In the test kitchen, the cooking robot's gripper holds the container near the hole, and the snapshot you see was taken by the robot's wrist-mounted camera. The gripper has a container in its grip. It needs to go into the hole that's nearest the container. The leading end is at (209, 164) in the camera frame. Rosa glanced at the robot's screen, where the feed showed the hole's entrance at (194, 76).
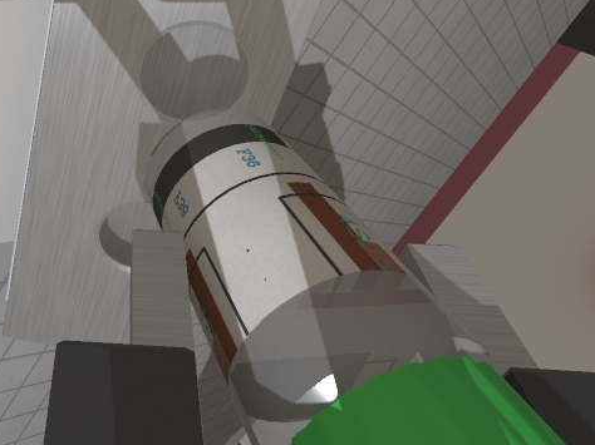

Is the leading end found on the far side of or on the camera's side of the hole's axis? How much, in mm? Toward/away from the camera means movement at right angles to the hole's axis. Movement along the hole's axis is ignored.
far side, 0.8 mm
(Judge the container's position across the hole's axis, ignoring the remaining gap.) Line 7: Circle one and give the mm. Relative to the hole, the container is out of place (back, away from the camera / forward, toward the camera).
Back, away from the camera, 0.8 mm
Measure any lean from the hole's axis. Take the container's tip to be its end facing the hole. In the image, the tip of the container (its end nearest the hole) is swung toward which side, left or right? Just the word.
left
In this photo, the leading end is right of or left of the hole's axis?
left
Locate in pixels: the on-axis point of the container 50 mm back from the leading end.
(330, 348)
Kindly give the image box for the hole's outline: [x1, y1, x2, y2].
[140, 26, 248, 121]
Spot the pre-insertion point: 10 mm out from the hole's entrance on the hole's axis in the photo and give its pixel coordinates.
(197, 90)
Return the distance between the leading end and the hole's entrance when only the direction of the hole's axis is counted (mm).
47.3 mm
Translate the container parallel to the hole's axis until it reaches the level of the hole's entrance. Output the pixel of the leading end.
(189, 79)
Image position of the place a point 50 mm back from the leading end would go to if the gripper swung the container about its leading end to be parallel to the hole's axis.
(255, 357)
